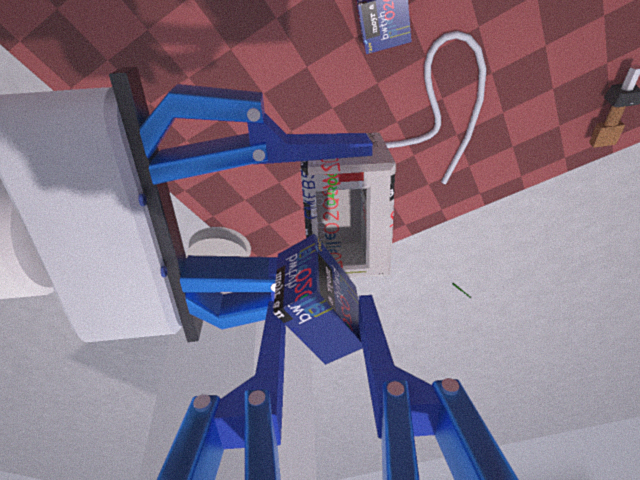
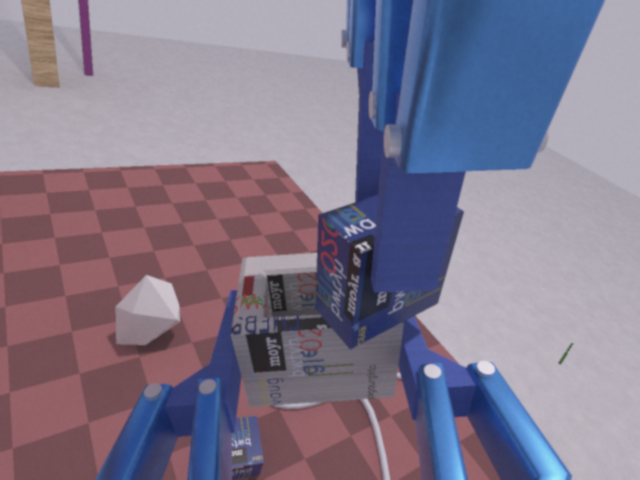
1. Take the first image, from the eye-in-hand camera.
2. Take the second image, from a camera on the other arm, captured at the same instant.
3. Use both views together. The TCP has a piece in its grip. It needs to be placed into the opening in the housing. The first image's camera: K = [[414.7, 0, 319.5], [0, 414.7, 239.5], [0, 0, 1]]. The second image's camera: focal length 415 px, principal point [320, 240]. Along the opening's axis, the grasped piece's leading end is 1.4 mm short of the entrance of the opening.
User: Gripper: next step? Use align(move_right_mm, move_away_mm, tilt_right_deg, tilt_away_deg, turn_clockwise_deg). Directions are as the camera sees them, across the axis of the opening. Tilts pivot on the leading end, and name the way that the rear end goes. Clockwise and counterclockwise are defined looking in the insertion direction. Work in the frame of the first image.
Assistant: align(11.5, -16.9, 0, -4, 30)

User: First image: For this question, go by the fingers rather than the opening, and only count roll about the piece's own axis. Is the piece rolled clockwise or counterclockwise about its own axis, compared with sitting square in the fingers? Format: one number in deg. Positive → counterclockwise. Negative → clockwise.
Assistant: 29.7
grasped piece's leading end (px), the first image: [318, 270]
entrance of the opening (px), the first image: [342, 231]
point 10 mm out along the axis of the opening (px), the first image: [344, 244]
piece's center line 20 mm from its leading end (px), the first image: [319, 302]
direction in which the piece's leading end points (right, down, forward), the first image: [-0.04, -0.57, 0.82]
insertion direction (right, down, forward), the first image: [-0.03, -0.51, 0.86]
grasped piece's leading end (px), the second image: [377, 306]
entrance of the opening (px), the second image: [318, 289]
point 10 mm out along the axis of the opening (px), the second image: [317, 266]
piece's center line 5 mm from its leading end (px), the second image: [379, 295]
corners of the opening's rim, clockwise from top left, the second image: [266, 272], [368, 265], [377, 307], [262, 315]
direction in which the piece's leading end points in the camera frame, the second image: [-0.03, 0.80, 0.60]
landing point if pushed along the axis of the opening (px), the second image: [377, 310]
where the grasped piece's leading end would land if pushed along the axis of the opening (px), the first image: [318, 268]
